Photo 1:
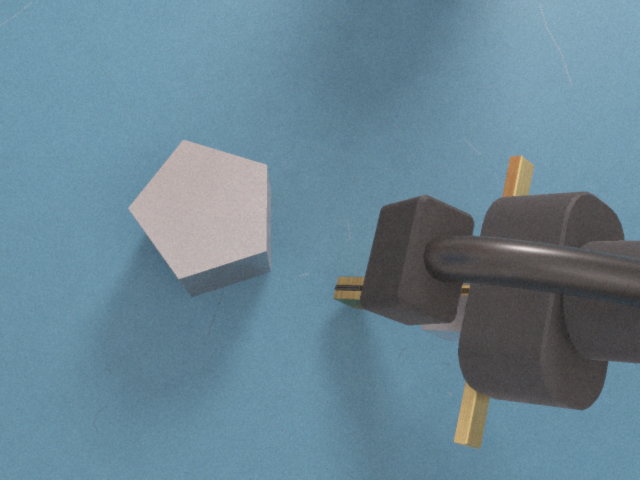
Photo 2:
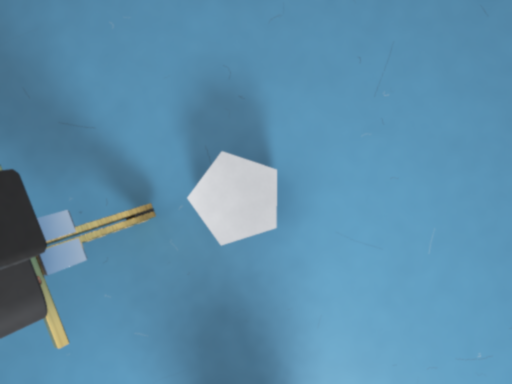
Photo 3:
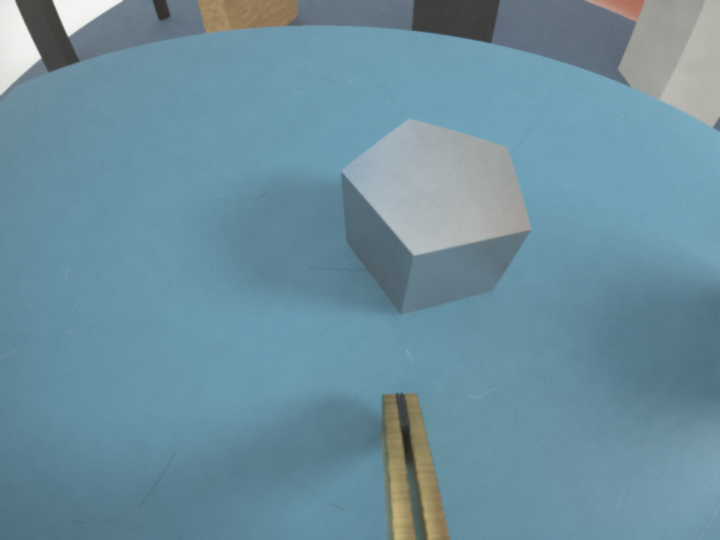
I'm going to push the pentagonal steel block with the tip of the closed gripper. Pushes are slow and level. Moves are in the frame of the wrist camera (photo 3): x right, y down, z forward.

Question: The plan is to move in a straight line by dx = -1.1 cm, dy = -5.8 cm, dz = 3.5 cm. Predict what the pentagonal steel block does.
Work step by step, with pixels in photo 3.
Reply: The push goes from (398, 413) to (360, 229).
In photo 3, it goes mostly up.
The center of mass is at (433, 215). Projected to the push's height, it's at (428, 235).
The push's line passes left of the center of mass.
Pushing up, left of the center of mass, turns it clockwise.
Answer: It slides, and turns clockwise by about 15° (seen from above).
